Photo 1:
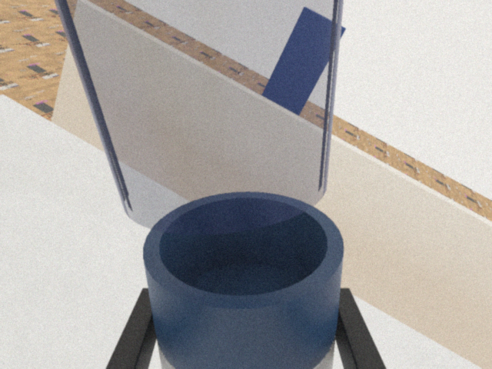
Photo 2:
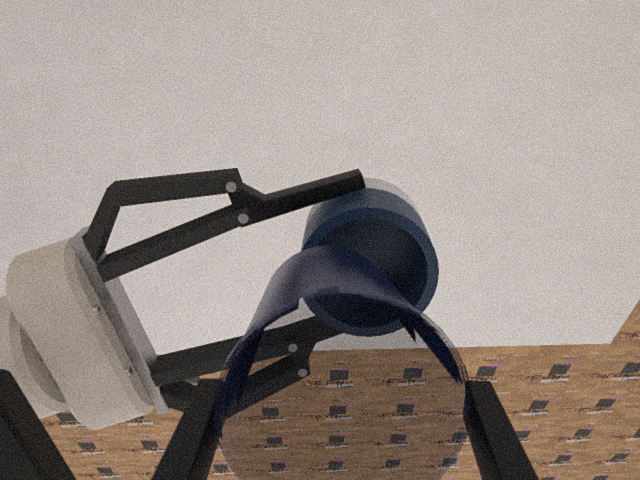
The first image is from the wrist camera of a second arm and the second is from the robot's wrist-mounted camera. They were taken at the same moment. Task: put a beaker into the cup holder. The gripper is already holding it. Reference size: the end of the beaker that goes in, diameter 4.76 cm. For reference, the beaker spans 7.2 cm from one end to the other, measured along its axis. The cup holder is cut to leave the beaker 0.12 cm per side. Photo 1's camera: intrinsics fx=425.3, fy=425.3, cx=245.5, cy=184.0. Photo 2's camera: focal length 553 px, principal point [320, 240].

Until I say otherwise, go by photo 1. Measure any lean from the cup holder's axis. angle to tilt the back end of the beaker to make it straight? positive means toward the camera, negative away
+6.5°

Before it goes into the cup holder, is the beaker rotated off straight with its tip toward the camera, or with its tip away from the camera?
It's rotated with its tip toward the camera.

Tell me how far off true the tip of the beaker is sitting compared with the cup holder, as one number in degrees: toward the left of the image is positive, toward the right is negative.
-3.3°

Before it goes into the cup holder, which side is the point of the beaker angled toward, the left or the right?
It's angled toward the right.

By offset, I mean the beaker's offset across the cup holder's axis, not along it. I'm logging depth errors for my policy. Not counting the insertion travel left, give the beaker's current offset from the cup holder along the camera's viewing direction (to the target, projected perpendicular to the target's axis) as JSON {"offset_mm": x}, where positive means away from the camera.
{"offset_mm": -16.0}
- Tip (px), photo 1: [225, 187]
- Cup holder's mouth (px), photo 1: [243, 238]
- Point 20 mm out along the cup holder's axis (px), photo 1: [241, 178]
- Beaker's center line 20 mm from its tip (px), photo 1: [216, 104]
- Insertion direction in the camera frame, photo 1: [0.03, 0.89, 0.46]
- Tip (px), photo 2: [326, 306]
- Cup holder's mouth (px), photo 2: [367, 275]
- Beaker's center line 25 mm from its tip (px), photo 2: [331, 334]
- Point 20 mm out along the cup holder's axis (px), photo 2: [369, 296]
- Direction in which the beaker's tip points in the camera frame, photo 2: [-0.05, -0.26, 0.96]
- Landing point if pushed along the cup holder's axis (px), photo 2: [328, 277]
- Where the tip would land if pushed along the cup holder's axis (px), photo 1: [230, 273]

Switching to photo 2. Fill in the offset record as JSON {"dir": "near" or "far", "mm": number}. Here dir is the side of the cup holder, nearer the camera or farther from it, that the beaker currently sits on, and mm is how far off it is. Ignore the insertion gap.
{"dir": "far", "mm": 1.0}

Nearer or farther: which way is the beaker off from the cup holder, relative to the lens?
Farther
